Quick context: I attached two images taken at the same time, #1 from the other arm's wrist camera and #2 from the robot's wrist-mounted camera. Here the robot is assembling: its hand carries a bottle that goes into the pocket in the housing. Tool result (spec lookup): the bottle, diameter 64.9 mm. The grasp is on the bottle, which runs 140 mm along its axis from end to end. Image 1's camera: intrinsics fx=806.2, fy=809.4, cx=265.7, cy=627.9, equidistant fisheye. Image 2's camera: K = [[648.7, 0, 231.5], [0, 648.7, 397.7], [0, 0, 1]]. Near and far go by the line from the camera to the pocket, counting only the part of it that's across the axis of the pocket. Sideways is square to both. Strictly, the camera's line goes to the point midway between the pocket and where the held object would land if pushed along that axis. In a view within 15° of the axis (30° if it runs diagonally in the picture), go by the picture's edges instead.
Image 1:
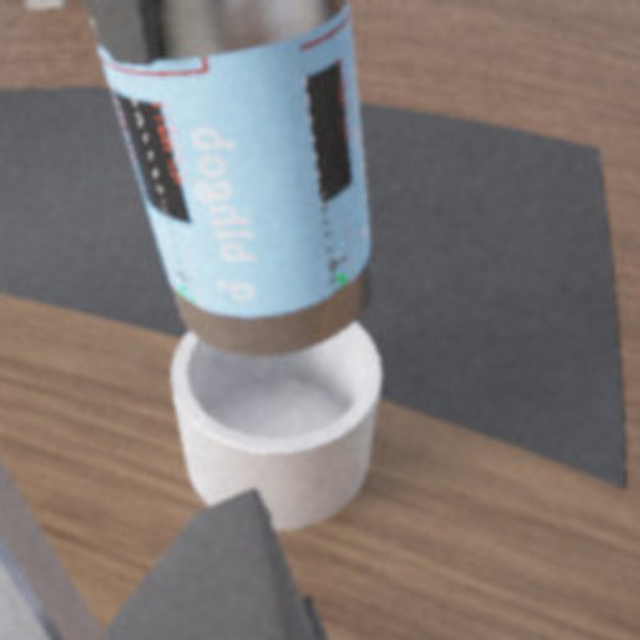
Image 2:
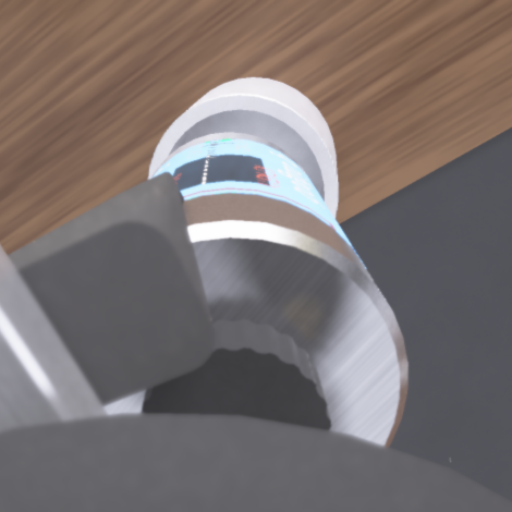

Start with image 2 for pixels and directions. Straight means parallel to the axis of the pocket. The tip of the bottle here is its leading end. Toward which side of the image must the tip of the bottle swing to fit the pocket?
Right

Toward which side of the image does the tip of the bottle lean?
Left

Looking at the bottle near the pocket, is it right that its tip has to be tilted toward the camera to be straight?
Yes
